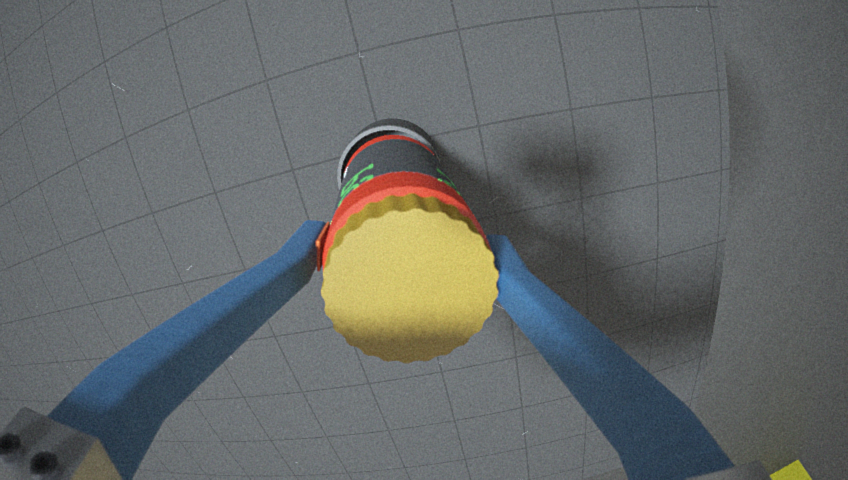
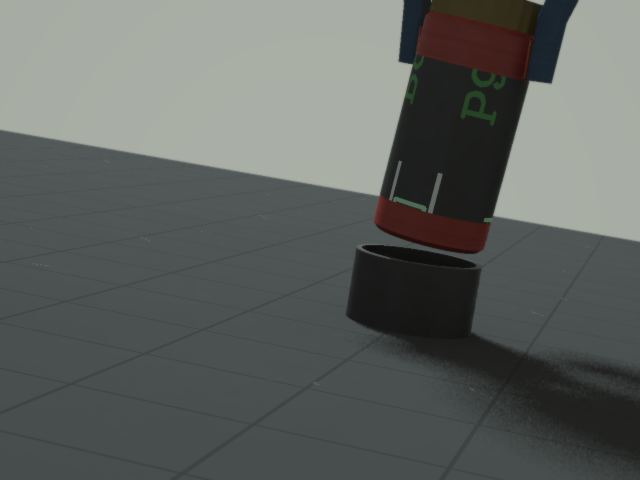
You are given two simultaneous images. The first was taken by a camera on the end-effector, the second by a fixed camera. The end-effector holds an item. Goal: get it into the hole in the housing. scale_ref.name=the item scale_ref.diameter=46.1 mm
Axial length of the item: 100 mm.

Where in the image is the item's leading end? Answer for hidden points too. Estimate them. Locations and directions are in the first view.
[393, 183]
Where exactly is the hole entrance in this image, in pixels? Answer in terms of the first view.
[389, 178]
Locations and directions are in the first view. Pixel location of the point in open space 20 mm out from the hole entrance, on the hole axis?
[385, 190]
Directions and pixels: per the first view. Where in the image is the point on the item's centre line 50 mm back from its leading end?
[399, 221]
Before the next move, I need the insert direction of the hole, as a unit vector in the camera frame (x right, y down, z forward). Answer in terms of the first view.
[0.00, -0.40, 0.92]
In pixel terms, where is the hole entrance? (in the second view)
[419, 256]
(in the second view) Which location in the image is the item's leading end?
[427, 238]
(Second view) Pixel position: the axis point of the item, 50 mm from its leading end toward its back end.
[459, 118]
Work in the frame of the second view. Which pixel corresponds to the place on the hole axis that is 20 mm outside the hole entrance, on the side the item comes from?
[427, 207]
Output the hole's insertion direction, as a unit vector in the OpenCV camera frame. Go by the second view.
[-0.15, 0.98, 0.12]
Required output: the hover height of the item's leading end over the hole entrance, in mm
7.6 mm
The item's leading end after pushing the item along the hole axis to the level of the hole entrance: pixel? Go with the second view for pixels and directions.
[424, 257]
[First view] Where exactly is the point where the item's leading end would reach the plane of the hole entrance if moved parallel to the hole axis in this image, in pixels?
[394, 179]
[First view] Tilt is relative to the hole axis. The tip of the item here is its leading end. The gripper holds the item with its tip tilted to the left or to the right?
The tip is tilted to the left.
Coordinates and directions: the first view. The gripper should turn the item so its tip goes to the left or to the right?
So the tip goes to the right.
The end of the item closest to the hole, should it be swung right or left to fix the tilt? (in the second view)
It should be swung right.
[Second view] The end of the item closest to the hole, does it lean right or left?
It leans left.
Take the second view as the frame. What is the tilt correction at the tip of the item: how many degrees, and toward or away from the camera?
2.3° toward the camera
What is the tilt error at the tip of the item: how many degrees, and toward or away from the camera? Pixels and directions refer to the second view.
2.3° away from the camera
